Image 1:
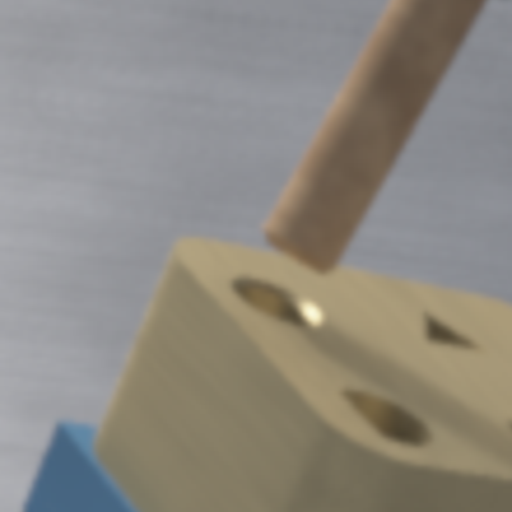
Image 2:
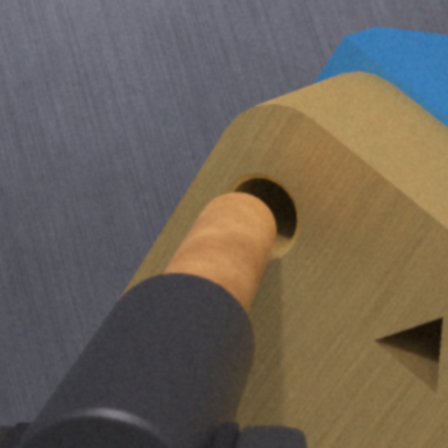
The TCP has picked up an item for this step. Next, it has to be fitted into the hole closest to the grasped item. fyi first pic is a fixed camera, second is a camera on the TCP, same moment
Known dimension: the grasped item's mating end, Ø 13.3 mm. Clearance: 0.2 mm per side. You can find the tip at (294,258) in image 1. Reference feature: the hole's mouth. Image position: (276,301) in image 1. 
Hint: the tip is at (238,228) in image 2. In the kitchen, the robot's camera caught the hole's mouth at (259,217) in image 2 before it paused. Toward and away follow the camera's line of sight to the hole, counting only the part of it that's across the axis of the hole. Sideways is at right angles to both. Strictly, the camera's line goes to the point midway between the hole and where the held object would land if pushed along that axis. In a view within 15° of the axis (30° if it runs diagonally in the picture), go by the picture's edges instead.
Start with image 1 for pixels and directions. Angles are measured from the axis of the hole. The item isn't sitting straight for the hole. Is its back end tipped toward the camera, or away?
Away
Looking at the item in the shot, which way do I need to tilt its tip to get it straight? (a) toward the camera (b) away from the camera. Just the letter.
b
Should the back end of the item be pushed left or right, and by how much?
Left, 6°
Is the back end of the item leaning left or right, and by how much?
Right, 6°
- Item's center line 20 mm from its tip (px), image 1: (356,147)
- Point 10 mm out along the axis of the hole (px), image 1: (300,246)
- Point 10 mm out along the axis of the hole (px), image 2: (231,232)
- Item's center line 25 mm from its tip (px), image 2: (214,275)
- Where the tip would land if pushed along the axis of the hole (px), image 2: (259,216)
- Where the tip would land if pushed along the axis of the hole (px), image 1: (275,301)
